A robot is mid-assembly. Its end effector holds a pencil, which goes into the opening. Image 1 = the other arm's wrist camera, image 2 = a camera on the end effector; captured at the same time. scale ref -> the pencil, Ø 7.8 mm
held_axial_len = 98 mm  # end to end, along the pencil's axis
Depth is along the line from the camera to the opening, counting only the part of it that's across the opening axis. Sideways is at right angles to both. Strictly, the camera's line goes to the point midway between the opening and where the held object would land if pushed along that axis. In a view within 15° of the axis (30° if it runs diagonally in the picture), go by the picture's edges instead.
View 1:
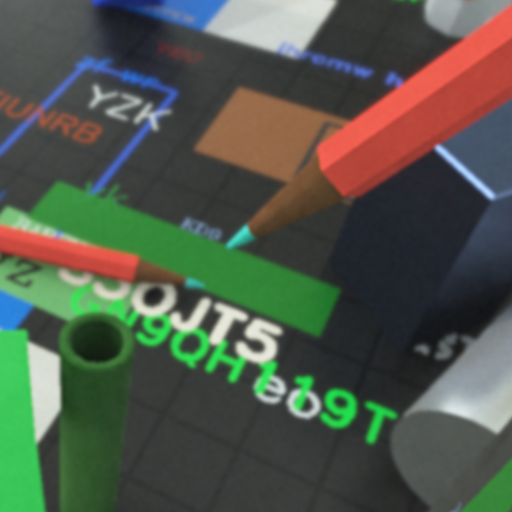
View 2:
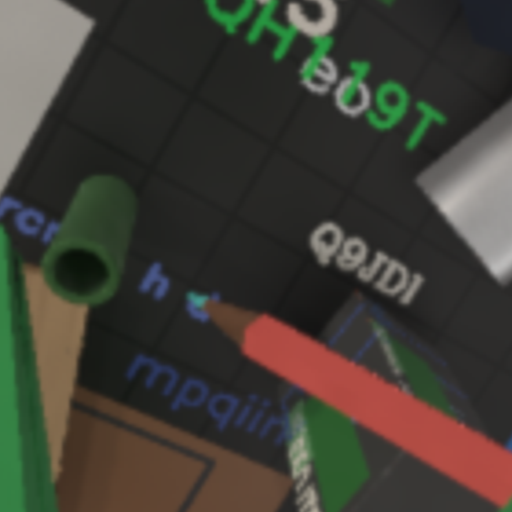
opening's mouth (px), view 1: [97, 339]
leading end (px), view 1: [228, 247]
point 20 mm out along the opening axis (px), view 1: [102, 248]
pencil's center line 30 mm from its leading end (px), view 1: [427, 110]
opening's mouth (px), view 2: [81, 273]
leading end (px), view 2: [190, 295]
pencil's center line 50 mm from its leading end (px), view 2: [407, 420]
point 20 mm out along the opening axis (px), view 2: [68, 307]
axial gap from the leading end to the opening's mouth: 18.5 mm
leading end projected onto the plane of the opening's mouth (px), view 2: [191, 266]
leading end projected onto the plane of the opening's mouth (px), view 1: [208, 330]

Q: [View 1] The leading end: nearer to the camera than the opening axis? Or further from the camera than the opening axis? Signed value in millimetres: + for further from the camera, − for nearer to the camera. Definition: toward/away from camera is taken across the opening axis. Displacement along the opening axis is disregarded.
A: +5.0

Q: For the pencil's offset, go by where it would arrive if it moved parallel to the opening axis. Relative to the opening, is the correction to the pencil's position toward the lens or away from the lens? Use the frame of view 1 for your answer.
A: Toward the lens

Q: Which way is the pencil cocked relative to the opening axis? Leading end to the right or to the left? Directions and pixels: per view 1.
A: left

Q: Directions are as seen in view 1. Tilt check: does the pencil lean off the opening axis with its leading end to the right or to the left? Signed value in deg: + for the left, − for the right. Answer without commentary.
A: +35

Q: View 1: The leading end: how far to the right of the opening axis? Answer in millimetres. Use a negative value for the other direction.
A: +16.7
